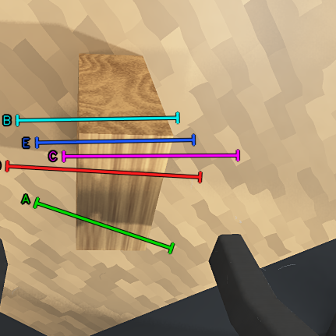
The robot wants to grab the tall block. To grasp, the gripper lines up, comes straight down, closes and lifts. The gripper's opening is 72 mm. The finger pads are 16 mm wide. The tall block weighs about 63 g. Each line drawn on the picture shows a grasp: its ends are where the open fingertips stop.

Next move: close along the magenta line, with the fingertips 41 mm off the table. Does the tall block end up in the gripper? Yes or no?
Yes
